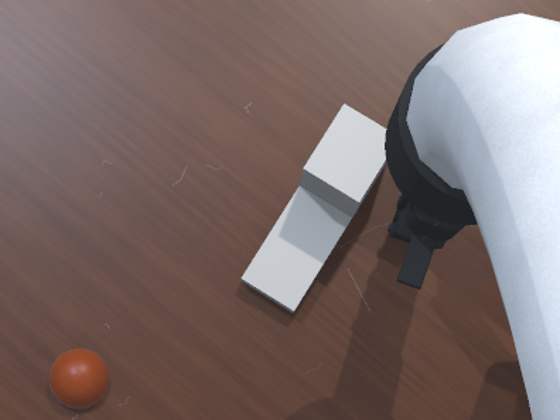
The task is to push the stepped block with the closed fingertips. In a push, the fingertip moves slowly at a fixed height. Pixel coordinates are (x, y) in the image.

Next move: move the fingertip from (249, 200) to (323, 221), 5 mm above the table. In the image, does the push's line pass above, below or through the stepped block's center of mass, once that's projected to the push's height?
Below it

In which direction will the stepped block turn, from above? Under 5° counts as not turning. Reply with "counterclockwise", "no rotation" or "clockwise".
counterclockwise
